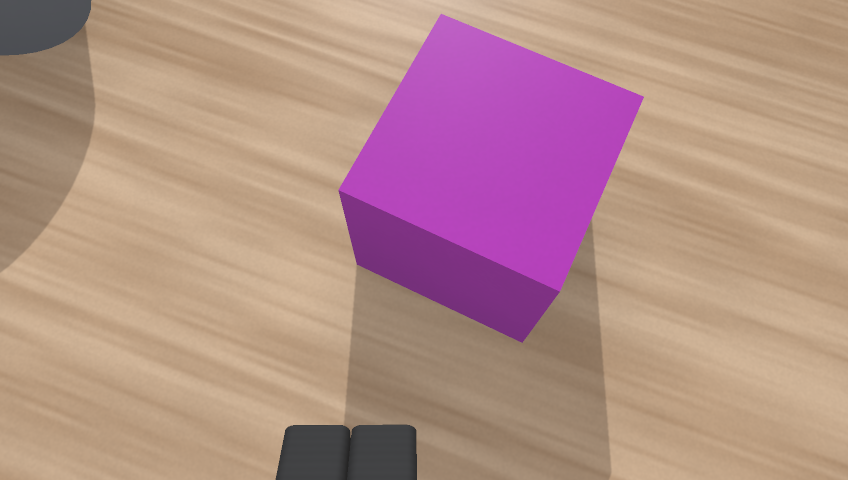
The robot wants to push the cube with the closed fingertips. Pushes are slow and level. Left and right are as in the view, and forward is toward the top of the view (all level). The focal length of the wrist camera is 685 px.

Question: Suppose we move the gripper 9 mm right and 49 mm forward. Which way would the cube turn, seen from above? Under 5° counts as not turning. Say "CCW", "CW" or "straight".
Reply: CW
